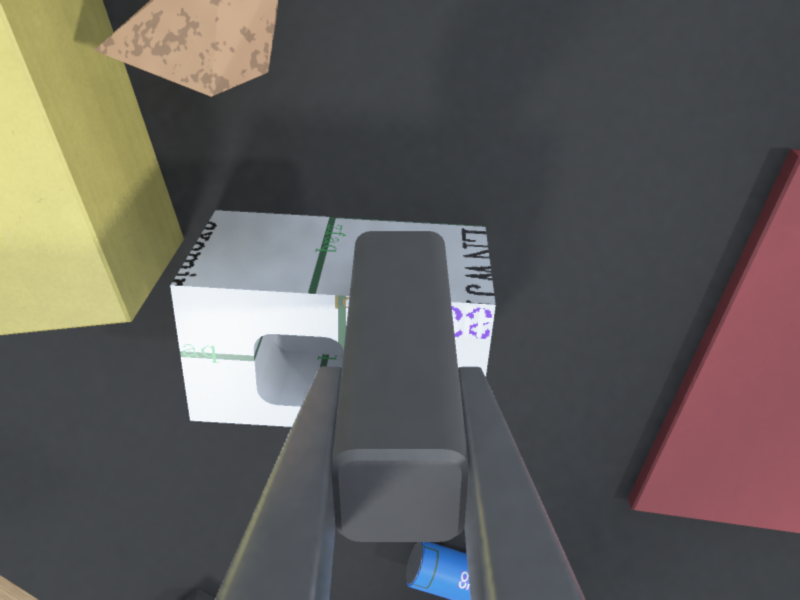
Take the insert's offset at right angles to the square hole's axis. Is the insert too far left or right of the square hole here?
right
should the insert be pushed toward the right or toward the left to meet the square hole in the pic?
toward the left
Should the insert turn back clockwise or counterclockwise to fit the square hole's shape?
clockwise
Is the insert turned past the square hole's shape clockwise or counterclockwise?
counterclockwise
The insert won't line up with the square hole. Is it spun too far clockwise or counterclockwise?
It's spun 3° too far counterclockwise.
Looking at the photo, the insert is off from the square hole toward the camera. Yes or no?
Yes
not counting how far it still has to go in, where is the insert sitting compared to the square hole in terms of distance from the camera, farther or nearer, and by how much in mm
nearer, 29.6 mm
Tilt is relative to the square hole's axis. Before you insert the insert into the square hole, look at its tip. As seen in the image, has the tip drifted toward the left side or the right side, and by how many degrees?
The left side, 3 degrees
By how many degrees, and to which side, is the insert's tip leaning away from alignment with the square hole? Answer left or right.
3 degrees, left
